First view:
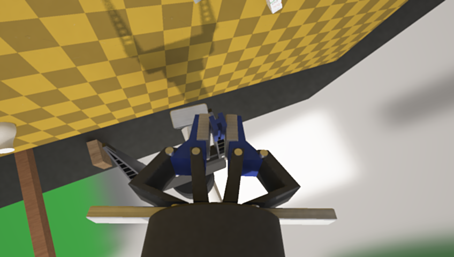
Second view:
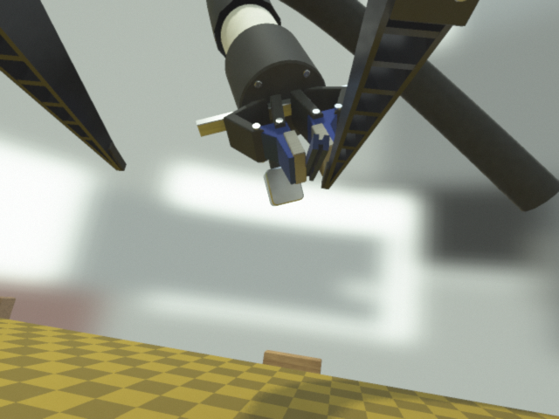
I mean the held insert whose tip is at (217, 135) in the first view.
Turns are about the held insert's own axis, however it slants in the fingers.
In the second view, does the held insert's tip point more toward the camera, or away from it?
toward
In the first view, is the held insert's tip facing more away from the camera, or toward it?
away
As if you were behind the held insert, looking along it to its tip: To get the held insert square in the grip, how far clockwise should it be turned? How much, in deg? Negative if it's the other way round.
22
